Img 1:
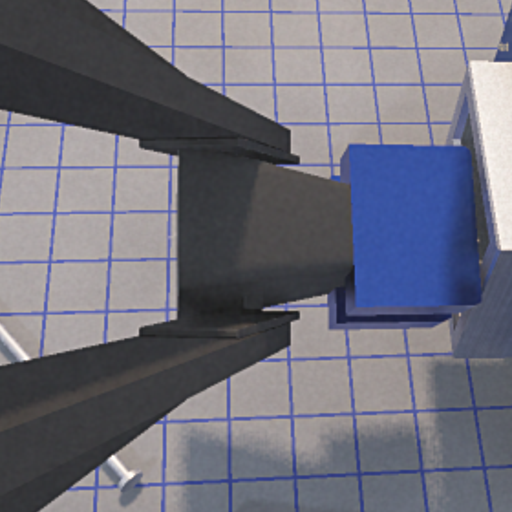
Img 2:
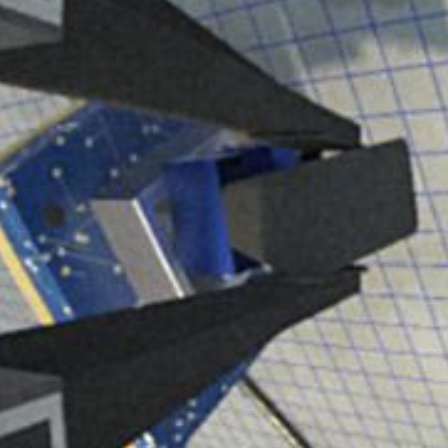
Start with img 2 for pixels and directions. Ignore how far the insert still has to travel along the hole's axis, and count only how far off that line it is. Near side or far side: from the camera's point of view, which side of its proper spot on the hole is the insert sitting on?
Near side
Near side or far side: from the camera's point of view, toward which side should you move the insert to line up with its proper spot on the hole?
Far side
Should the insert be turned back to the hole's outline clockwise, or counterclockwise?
counterclockwise
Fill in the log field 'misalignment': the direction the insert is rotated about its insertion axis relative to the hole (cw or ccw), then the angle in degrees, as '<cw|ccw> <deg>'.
cw 19
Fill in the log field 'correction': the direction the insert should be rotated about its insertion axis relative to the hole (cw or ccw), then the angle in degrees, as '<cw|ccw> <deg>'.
ccw 19
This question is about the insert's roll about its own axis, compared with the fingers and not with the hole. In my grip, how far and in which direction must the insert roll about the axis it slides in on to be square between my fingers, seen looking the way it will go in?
13° clockwise
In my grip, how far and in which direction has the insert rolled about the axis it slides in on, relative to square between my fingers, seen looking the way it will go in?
13° counterclockwise
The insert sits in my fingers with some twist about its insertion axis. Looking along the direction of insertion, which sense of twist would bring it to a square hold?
Clockwise
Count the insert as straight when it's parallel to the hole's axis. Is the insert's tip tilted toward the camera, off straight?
No.
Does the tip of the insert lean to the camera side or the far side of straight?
It leans to the far side, by 5°.
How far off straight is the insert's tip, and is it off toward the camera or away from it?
5°, away from the camera
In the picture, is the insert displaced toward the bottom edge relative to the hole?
No
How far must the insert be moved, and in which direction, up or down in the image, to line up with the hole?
4.3 mm down
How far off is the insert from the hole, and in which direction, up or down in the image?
4.3 mm up
